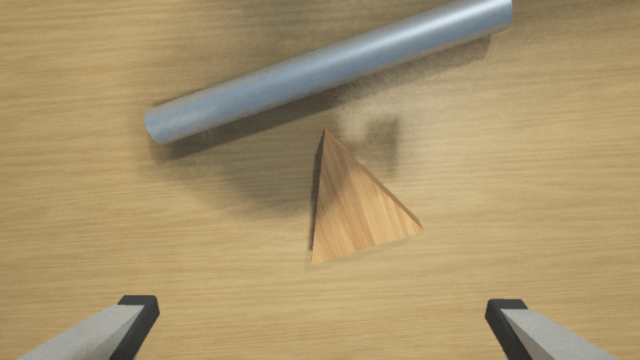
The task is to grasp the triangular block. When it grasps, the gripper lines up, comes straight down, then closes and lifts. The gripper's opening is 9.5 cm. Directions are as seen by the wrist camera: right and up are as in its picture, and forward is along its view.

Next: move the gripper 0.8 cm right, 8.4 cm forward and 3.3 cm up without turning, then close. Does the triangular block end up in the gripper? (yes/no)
no

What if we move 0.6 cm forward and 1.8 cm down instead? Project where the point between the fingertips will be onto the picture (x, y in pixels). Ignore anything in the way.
(321, 357)

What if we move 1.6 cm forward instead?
(321, 289)

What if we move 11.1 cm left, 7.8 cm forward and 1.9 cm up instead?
(103, 215)

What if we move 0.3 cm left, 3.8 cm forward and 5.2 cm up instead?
(314, 141)

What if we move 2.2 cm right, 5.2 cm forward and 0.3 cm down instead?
(371, 270)
